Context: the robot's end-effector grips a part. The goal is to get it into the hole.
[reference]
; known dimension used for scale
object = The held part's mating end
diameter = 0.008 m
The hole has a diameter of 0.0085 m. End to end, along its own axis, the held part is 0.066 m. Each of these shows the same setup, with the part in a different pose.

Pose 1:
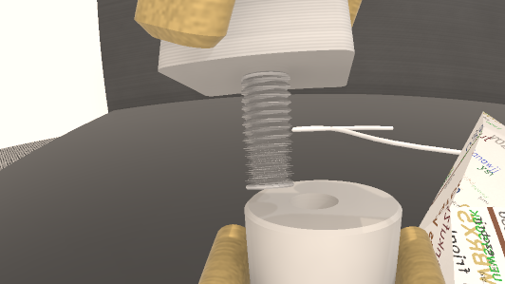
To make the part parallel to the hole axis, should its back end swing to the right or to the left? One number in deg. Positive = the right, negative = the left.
2
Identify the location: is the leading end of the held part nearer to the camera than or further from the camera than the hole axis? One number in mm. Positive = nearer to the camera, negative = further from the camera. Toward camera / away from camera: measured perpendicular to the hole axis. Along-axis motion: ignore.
3.7
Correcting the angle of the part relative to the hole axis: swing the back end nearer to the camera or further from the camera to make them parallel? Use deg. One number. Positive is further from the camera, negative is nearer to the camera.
-14
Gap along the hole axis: 3.6 mm

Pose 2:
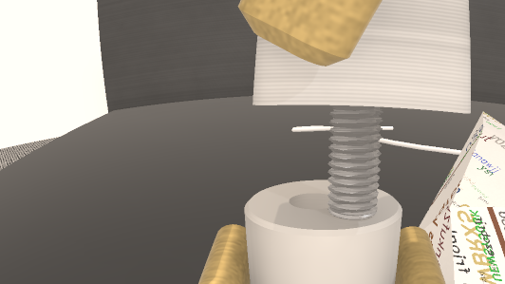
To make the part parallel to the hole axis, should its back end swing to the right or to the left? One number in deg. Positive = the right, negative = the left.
0
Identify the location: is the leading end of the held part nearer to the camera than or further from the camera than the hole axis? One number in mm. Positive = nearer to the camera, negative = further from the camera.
5.2
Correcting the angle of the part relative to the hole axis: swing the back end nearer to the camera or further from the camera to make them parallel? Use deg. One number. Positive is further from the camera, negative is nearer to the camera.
0
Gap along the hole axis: 0.1 mm

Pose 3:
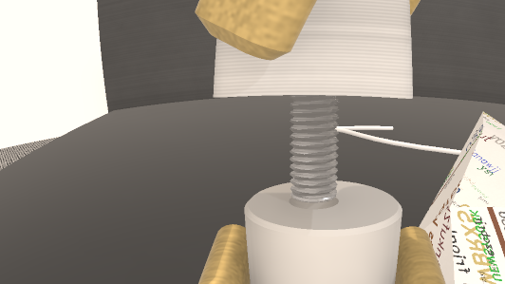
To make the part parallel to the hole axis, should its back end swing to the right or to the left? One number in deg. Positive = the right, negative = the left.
0
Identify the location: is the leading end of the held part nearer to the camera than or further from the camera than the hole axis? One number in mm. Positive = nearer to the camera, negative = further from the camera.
0.0
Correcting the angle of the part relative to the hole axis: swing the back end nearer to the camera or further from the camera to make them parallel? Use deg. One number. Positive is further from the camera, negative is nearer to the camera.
0
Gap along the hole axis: 0.9 mm

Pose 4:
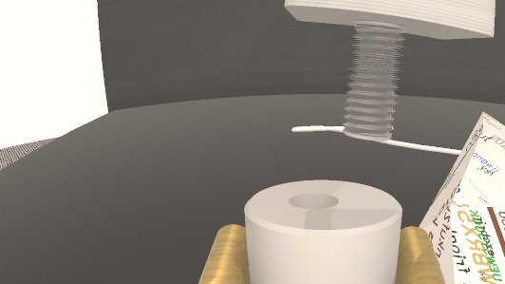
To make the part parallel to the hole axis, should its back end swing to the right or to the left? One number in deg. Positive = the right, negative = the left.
-4
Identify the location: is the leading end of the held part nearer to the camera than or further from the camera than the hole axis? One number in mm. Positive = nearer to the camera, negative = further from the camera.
1.6
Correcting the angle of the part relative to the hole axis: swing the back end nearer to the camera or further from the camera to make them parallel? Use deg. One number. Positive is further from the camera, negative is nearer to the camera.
2
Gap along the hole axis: 11.8 mm

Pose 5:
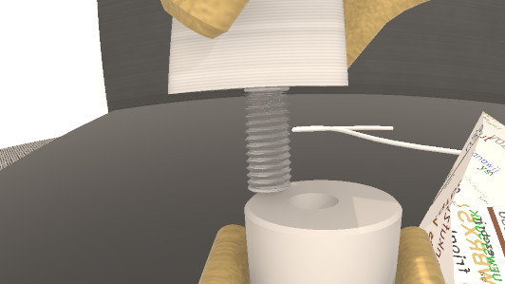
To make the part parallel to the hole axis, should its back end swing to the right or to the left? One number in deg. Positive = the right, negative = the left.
1
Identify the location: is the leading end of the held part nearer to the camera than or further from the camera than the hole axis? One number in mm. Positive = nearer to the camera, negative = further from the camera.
-4.3
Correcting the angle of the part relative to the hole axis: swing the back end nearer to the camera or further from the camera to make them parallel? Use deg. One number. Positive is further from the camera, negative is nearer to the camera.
-3
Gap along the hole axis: 1.1 mm
